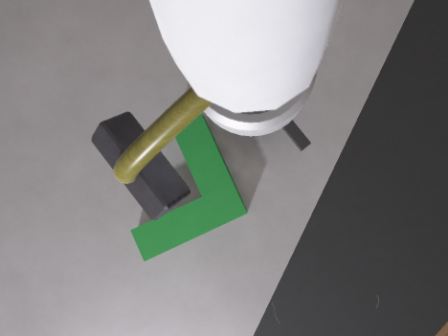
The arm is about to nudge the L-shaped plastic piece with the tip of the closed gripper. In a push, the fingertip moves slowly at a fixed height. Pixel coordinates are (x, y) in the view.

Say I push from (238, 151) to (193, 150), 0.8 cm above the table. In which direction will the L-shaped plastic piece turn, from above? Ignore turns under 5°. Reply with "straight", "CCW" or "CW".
CCW
